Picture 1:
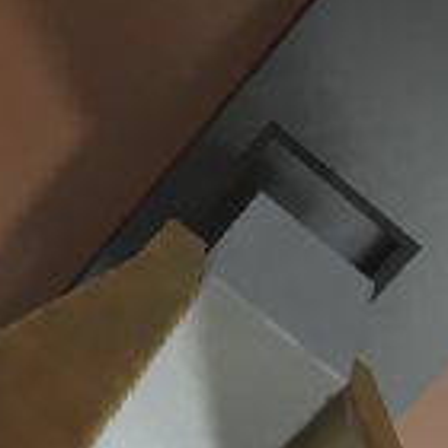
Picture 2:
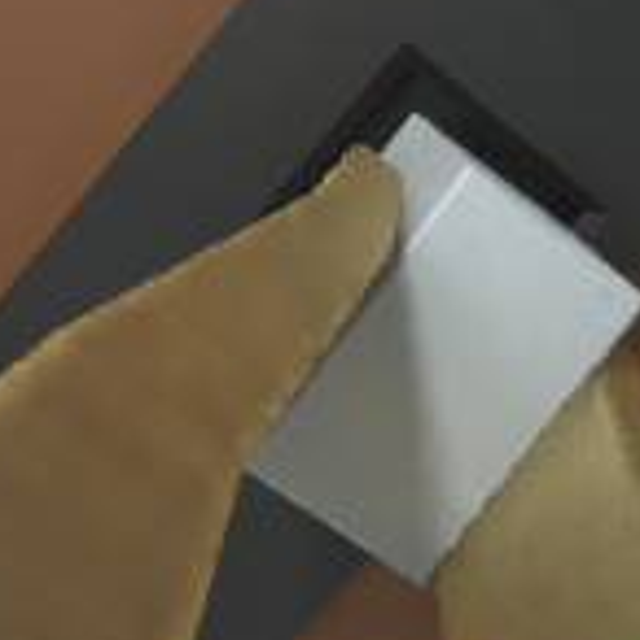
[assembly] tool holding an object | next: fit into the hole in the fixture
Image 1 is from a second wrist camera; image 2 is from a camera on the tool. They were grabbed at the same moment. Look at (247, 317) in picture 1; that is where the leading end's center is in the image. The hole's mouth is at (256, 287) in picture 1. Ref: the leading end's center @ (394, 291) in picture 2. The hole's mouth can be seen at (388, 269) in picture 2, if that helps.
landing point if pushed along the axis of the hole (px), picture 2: (399, 259)
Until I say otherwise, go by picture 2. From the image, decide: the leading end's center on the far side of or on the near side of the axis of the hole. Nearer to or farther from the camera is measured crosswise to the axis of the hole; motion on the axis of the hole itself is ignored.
near side
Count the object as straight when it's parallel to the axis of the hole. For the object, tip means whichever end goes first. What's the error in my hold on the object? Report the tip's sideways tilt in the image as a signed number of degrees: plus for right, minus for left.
-9.0°
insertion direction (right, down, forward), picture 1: [0.00, -0.32, 0.95]
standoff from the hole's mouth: 10.7 mm
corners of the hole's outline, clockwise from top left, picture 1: (273, 139), (401, 249), (240, 425), (112, 325)
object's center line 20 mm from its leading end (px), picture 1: (216, 378)
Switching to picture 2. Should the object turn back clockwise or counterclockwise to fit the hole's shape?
clockwise
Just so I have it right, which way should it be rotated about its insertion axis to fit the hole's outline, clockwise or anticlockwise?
Clockwise
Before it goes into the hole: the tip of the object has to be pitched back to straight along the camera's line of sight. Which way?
Toward the lens
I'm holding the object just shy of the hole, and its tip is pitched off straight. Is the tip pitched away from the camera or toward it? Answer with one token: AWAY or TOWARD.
AWAY
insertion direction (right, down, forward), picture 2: [0.00, -0.32, 0.95]
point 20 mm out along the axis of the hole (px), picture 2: (378, 331)
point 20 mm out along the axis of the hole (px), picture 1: (255, 331)
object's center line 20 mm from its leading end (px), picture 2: (424, 344)
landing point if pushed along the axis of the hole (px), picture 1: (247, 294)
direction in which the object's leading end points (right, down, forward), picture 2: [-0.17, -0.24, 0.95]
